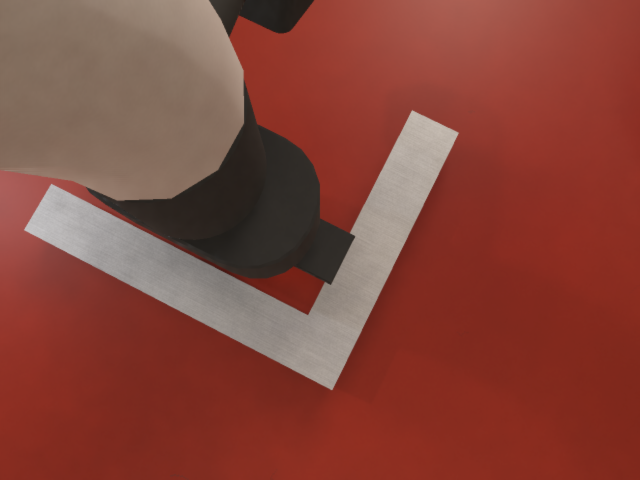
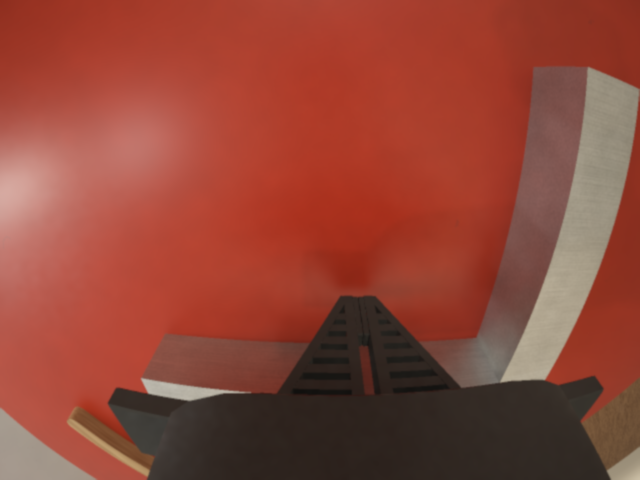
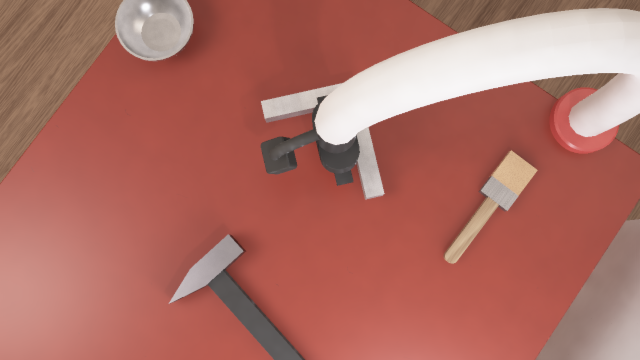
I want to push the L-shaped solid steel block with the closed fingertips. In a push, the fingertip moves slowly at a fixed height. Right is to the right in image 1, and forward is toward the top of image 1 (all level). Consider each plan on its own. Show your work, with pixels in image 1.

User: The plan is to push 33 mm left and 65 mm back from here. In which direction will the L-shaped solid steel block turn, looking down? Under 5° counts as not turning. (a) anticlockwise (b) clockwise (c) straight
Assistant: Center of mass: (271, 262)
Path: (233, 221) to (162, 352)
Looking along the push, its line passes 28 mm right of the center of mass.
Pushing on the right turns it counterclockwise.
Answer: a

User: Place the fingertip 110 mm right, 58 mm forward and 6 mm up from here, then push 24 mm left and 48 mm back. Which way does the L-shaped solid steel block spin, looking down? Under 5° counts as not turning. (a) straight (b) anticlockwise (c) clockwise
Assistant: Center of mass: (271, 262)
Path: (452, 106) to (406, 198)
Looking along the push, its line passes 45 mm left of the center of mass.
Pushing on the left turns it clockwise.
Answer: c

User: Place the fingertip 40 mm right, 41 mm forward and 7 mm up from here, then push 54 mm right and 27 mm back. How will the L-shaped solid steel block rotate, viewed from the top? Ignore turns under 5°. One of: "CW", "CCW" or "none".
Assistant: Center of mass: (271, 262)
Path: (313, 138) to (421, 192)
Looking along the push, its line passes 65 mm left of the center of mass.
Pushing on the left turns it clockwise.
Answer: CW

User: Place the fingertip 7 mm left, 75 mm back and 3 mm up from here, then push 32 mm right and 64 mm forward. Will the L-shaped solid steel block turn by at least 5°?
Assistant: Center of mass: (271, 262)
Path: (213, 374) to (282, 242)
The line of the push goes through the center of mass.
That leaves almost no lever to turn it.
Answer: No

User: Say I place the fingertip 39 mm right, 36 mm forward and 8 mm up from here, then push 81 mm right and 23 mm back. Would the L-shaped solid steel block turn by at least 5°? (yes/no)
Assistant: Center of mass: (271, 262)
Path: (310, 147) to (473, 192)
Looking along the push, its line passes 60 mm left of the center of mass.
Pushing on the left turns it clockwise.
Answer: yes
